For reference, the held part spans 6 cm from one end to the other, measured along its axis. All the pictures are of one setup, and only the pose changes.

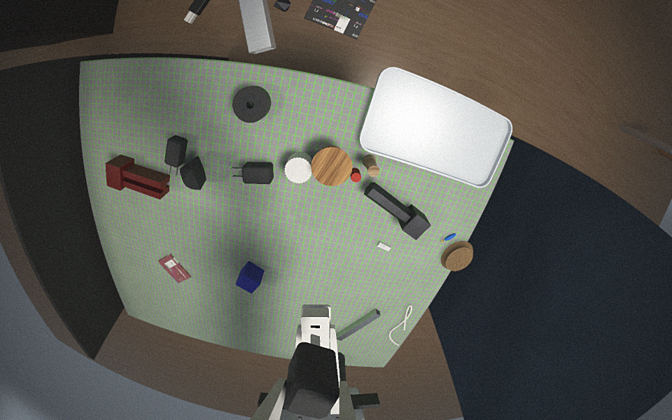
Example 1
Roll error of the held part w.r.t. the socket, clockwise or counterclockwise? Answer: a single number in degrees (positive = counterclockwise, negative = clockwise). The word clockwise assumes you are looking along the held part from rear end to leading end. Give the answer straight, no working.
-21
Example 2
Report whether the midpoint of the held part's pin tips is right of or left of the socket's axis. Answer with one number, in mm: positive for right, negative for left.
-1.9
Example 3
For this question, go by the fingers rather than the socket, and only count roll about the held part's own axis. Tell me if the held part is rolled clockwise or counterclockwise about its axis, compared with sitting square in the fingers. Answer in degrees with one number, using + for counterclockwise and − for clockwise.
-22
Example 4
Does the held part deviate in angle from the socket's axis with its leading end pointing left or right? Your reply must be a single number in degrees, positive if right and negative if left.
-2
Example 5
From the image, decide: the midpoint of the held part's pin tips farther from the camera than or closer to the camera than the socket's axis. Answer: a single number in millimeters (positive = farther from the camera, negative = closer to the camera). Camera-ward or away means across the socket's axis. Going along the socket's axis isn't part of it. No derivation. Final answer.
0.0
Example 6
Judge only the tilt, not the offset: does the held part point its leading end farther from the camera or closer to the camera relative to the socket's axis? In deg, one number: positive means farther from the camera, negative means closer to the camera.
-7
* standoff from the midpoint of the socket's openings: 13.3 mm

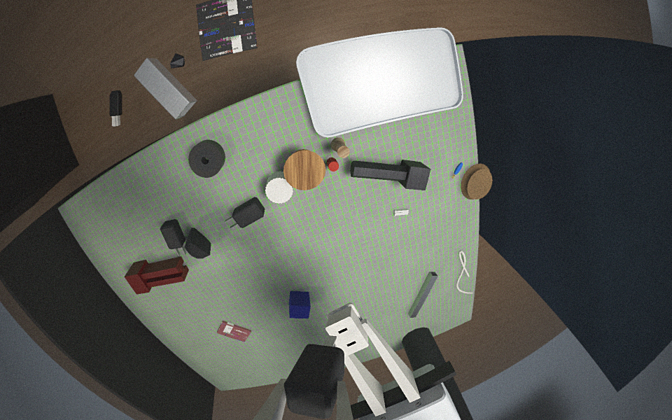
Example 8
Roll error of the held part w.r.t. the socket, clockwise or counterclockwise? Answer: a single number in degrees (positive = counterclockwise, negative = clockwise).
-30
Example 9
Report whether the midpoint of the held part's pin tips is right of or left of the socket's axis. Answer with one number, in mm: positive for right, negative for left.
-9.7
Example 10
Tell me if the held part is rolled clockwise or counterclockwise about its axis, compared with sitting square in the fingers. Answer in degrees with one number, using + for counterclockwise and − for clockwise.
1
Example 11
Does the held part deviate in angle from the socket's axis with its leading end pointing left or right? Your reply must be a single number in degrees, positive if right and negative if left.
8
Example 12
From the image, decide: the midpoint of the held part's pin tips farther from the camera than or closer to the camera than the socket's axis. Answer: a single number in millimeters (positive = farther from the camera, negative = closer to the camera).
2.4
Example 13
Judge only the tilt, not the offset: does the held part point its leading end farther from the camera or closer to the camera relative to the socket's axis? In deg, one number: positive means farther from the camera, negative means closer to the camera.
-6
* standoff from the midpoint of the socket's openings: 7.2 mm

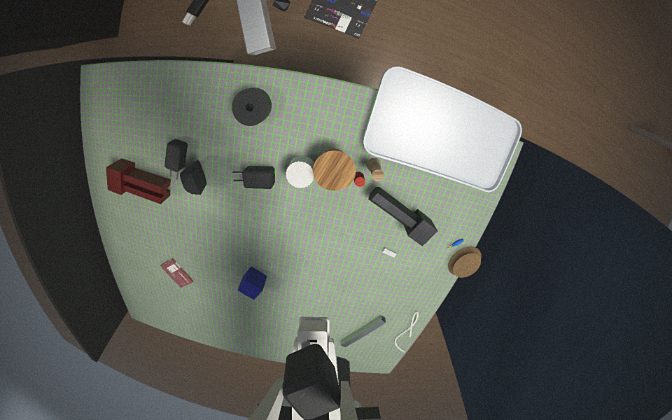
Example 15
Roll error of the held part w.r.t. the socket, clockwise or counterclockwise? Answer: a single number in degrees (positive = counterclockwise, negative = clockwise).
27
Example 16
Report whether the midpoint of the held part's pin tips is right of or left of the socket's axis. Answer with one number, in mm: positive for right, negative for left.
-1.7
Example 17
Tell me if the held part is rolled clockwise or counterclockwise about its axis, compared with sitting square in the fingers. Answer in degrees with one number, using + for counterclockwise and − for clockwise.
27
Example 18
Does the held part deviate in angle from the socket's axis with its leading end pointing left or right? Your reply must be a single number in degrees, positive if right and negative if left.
-6
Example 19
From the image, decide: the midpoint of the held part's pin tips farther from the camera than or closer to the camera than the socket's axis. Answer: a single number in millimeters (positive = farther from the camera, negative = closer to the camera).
0.0
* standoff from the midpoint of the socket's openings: 0.7 mm

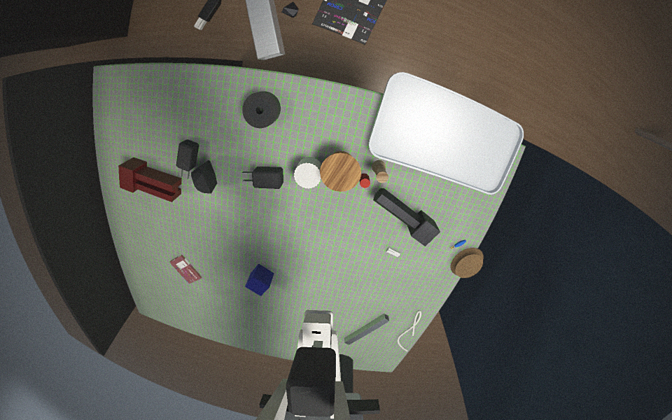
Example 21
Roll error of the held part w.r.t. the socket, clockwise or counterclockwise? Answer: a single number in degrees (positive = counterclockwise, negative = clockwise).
1
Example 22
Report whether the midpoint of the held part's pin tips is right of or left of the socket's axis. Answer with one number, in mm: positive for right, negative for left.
2.8
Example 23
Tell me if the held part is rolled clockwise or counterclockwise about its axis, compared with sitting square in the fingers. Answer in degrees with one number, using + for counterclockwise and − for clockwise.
0
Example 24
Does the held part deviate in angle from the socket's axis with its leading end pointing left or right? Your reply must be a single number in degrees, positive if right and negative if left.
0
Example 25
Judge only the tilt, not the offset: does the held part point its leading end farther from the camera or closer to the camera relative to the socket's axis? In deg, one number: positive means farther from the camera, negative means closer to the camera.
0
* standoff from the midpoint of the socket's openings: 14.2 mm

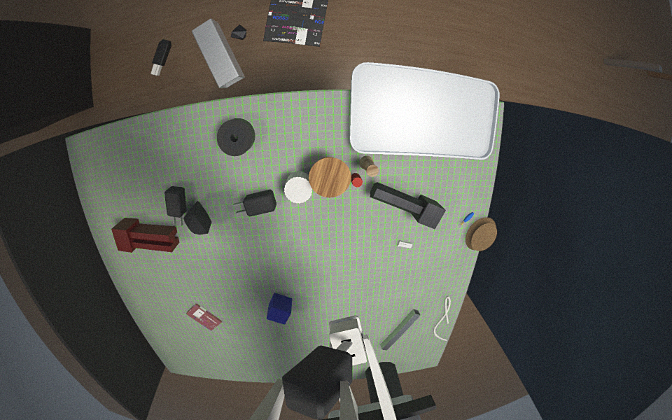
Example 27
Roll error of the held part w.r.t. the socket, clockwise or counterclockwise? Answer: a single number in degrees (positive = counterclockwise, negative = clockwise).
-15
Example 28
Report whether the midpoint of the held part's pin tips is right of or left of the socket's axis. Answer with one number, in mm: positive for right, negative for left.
0.1
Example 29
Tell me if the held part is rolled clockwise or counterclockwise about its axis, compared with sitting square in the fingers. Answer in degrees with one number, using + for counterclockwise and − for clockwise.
2
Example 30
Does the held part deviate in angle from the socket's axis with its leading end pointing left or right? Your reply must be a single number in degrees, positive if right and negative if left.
26
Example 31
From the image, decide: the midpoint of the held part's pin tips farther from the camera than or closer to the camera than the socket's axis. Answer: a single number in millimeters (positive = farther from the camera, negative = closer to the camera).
-0.2
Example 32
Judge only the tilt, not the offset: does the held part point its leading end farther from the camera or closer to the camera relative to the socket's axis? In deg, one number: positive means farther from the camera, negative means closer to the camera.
-5
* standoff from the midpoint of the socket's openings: 2.0 mm
